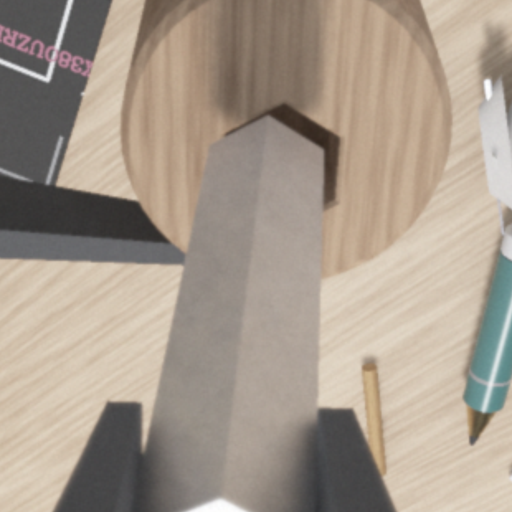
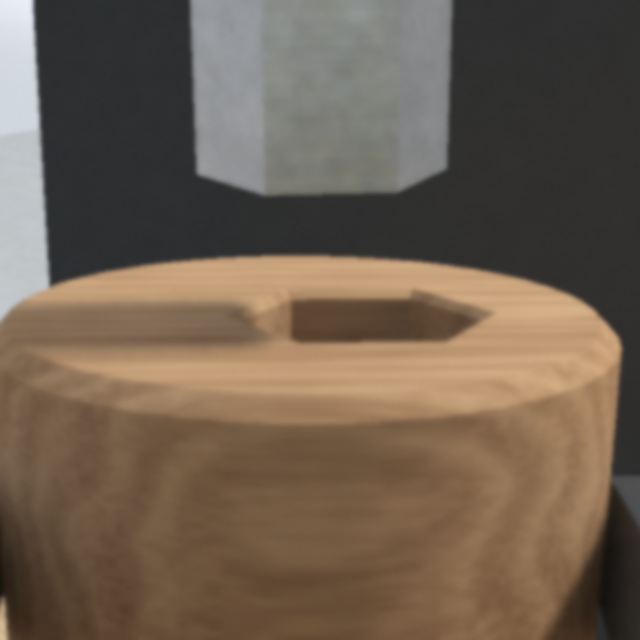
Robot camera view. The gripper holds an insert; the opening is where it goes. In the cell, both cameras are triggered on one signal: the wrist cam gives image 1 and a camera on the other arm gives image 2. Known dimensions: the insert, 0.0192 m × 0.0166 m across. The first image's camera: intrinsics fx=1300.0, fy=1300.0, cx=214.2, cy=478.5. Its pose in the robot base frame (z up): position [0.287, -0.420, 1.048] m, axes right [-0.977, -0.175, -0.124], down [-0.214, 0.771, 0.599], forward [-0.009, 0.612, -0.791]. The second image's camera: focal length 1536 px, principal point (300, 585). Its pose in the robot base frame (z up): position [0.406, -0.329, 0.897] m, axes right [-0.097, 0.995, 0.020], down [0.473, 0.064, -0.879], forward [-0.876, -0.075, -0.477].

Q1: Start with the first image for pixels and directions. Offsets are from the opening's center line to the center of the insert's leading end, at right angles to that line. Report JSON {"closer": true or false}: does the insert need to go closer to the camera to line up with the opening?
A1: {"closer": false}
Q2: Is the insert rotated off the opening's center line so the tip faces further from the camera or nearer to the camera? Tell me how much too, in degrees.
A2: Further, 1 deg
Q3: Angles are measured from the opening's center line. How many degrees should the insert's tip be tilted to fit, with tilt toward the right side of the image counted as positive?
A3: -3°
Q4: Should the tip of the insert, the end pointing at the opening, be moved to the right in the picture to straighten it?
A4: No
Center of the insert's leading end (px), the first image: (265, 178)
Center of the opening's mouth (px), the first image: (280, 168)
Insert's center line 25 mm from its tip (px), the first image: (256, 253)
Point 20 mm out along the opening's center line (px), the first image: (282, 225)
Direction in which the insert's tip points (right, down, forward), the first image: [0.08, -0.58, 0.81]
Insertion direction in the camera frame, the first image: [0.03, -0.60, 0.80]
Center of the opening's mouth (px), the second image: (360, 313)
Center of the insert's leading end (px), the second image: (322, 171)
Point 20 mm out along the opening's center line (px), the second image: (365, 54)
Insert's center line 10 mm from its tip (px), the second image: (322, 33)
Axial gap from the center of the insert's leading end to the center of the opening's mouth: 11.7 mm
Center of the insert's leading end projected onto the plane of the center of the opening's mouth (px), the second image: (320, 321)
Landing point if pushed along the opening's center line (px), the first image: (264, 147)
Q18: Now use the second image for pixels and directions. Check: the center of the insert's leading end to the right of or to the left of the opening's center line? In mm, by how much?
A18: Left, 3.2 mm
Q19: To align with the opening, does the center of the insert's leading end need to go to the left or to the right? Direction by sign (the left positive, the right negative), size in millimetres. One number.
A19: -3.2
